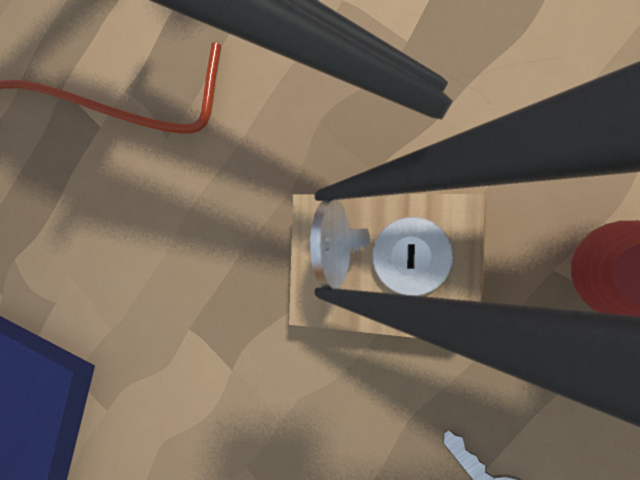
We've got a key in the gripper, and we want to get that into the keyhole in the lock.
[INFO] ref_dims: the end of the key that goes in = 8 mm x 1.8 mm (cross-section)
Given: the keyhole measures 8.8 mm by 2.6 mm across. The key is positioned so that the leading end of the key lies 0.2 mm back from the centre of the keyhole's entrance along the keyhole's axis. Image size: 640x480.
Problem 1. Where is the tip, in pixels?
x=367, y=239

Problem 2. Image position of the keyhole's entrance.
x=411, y=256

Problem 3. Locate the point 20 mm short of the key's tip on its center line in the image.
x=350, y=241

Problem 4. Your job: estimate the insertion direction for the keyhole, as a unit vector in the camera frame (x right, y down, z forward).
[0.35, 0.00, 0.94]

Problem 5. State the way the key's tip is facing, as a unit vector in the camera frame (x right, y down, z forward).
[0.37, -0.05, 0.93]

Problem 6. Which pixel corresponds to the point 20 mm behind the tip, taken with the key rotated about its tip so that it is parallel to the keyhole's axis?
x=351, y=238

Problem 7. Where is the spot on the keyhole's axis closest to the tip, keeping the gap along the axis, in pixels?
x=410, y=256

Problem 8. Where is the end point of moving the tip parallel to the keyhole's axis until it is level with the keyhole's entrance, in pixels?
x=367, y=239

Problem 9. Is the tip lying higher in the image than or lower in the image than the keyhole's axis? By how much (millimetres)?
6.1 mm higher

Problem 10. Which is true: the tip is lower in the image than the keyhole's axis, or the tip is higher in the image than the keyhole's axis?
Higher

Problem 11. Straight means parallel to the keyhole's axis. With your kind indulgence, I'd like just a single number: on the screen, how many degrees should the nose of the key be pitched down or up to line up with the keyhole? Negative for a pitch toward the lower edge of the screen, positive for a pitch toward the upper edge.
-3°

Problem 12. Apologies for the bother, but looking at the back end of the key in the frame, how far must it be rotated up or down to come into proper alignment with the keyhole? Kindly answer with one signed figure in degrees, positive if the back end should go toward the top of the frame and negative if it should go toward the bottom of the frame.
+3°

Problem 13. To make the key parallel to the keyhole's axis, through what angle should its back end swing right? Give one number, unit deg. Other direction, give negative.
1

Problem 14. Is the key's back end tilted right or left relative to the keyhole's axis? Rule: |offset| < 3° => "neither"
neither

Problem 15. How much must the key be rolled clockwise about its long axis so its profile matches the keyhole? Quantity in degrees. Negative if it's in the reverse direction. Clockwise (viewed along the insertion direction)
2

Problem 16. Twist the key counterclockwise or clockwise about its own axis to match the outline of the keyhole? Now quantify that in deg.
2° clockwise
